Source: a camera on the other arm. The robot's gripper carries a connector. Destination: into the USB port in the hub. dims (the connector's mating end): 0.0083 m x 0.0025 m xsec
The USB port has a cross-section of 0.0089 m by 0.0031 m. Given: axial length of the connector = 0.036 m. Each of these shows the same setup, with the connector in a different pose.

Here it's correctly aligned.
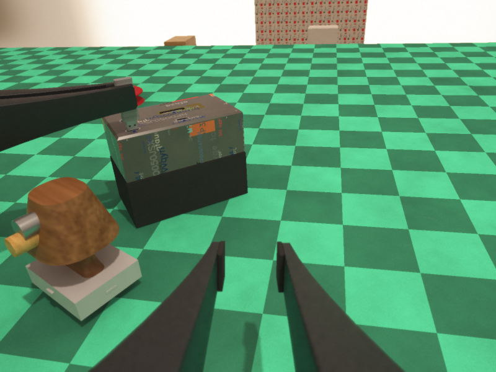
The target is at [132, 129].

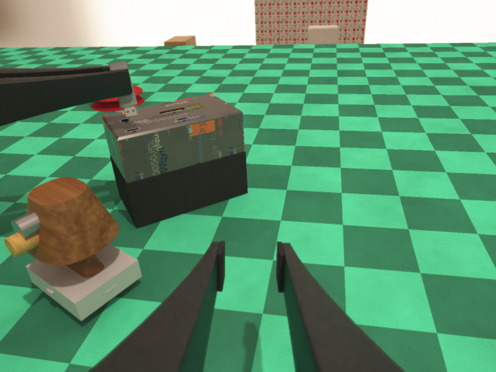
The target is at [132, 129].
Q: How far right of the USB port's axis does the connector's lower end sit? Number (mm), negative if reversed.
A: +1.2
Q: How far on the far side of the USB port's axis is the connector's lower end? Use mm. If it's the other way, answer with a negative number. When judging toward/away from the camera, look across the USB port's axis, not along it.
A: -1.2
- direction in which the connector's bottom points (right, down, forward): [0.21, 0.95, 0.23]

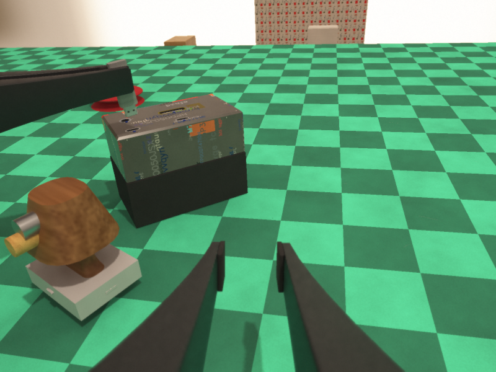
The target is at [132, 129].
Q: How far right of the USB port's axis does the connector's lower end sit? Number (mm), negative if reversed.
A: +1.2
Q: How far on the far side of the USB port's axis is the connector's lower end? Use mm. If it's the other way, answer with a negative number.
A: -8.2
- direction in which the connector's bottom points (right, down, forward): [0.12, 0.85, 0.51]

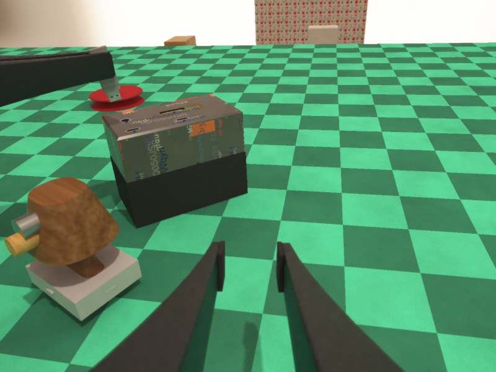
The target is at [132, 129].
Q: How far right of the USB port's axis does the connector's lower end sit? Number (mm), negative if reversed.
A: -7.2
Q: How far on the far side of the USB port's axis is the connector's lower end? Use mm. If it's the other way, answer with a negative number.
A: +9.1
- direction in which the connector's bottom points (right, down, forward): [0.17, 0.84, 0.52]

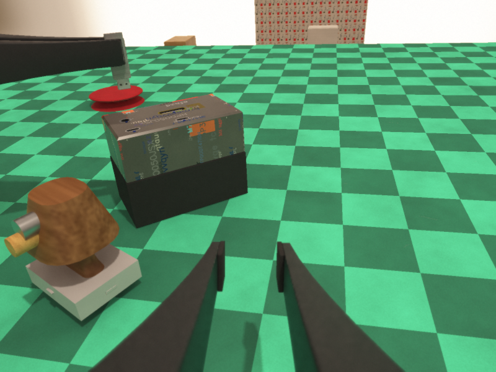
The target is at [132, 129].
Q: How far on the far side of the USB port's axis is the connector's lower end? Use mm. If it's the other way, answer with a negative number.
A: +4.7
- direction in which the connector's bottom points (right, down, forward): [0.07, 0.89, 0.45]

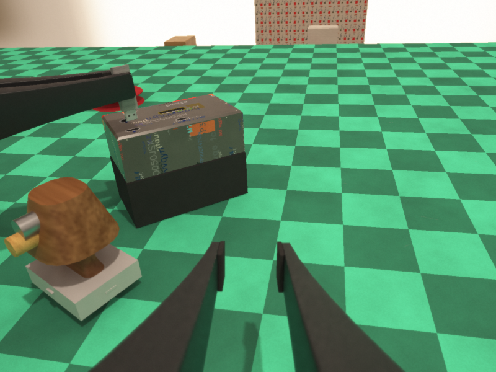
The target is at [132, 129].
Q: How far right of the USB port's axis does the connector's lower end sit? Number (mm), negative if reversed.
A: +0.8
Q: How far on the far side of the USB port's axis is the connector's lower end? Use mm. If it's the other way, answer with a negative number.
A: -3.7
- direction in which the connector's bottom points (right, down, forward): [0.12, 0.92, 0.38]
